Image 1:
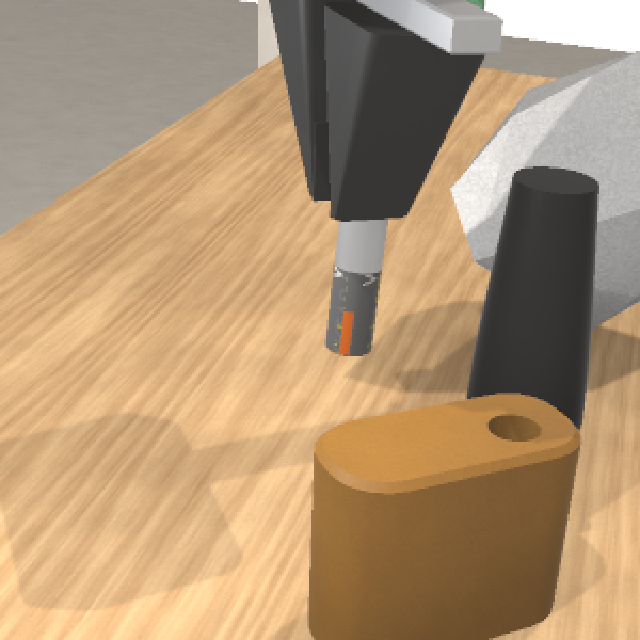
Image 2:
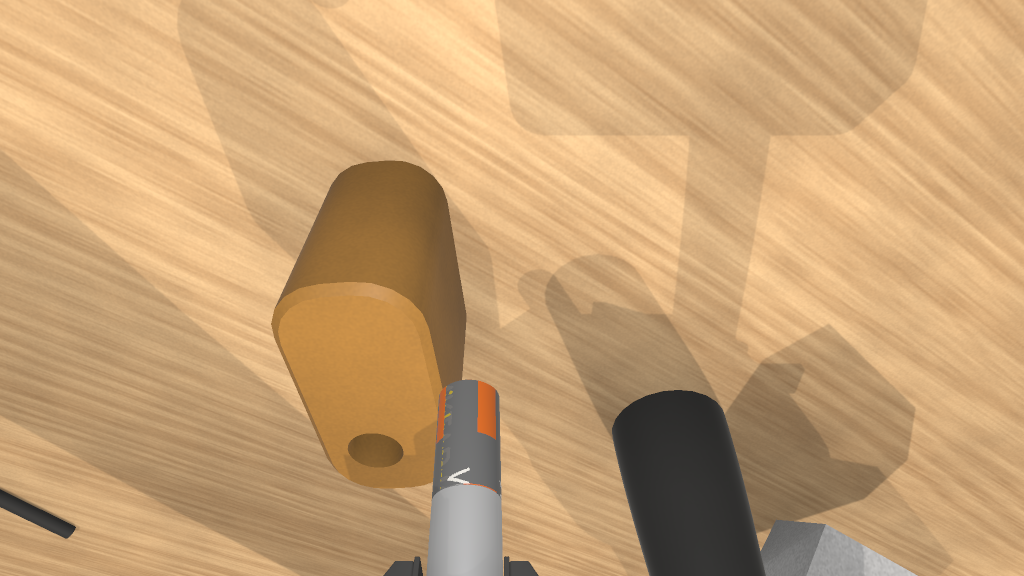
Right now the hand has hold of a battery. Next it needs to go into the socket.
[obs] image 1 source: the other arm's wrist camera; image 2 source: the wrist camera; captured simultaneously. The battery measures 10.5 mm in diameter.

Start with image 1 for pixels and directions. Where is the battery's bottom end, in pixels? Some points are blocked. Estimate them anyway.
[348, 348]
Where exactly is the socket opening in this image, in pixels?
[514, 427]
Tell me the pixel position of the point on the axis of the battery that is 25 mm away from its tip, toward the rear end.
[361, 241]
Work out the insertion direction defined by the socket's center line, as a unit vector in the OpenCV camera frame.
[-0.10, 0.86, 0.50]
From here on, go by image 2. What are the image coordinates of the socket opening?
[375, 450]
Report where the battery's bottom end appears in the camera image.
[469, 397]
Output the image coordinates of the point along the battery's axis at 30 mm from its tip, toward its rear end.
[464, 572]
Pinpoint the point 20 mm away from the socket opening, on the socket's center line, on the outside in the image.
[359, 534]
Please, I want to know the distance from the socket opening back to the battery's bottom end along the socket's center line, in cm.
1.31 cm
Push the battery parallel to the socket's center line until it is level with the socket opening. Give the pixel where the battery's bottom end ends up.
[472, 345]
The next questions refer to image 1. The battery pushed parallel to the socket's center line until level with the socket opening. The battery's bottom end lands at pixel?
[345, 399]
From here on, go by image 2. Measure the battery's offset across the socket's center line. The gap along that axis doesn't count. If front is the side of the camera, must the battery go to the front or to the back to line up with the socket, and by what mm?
To the back, 36.0 mm.
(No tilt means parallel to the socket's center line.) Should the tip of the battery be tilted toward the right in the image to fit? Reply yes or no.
yes
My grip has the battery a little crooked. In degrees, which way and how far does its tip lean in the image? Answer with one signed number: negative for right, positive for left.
2°
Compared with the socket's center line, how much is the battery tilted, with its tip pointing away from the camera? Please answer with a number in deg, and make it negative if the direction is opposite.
-4
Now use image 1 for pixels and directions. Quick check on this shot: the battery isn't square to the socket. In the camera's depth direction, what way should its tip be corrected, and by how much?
Away from the camera, 3°
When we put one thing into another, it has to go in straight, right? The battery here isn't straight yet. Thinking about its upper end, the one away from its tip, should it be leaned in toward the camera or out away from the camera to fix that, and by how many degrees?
In toward the camera, 3 degrees.
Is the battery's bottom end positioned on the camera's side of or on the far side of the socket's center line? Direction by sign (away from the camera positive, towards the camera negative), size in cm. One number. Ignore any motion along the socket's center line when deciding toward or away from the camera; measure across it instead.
0.61
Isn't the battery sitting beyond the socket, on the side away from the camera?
Yes
